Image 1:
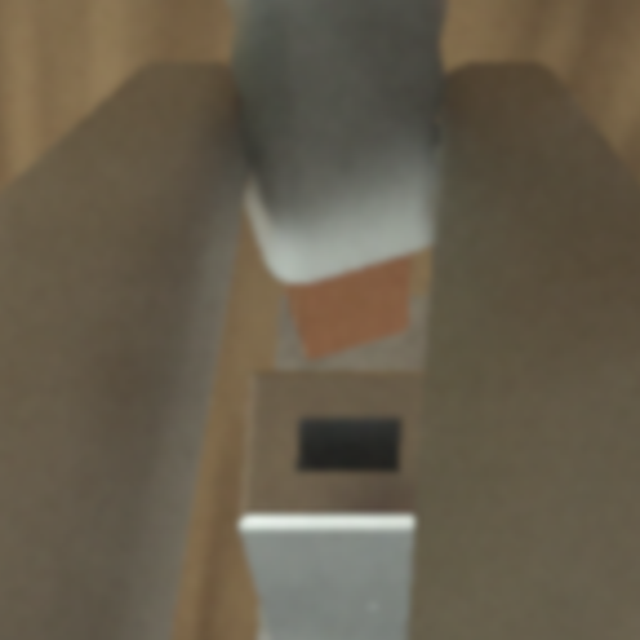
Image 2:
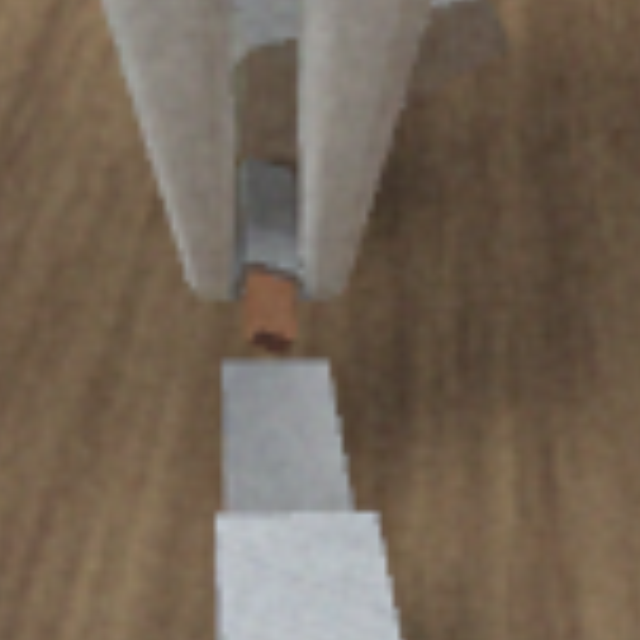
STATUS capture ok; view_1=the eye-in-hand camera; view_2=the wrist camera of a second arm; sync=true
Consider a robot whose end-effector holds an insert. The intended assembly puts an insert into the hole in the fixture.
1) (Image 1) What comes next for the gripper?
Tilt the insert's rear end 2 degrees left, pivoting on its leading end. Turn it 20 degrees clockwise, as seen from its rear end. Move the insert 0.8 mm left and 1.1 mm towards the camera. Then push it straight in.
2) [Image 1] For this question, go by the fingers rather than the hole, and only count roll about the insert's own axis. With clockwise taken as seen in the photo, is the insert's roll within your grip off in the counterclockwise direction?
Yes
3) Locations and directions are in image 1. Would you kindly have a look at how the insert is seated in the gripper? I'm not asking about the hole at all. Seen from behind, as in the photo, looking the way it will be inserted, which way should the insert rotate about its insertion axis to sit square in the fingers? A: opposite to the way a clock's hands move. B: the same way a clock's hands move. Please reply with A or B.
B
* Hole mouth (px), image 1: (349, 444)
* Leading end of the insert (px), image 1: (349, 325)
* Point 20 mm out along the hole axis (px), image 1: (319, 251)
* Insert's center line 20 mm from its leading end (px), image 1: (339, 90)
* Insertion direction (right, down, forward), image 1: [-0.01, 0.53, 0.85]
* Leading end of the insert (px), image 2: (271, 342)
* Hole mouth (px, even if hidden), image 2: (272, 394)
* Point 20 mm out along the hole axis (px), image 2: (259, 285)
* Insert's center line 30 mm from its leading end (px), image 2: (264, 200)
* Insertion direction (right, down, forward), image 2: [-0.01, 0.51, -0.86]
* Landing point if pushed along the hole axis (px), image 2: (278, 404)
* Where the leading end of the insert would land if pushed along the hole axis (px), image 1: (362, 421)
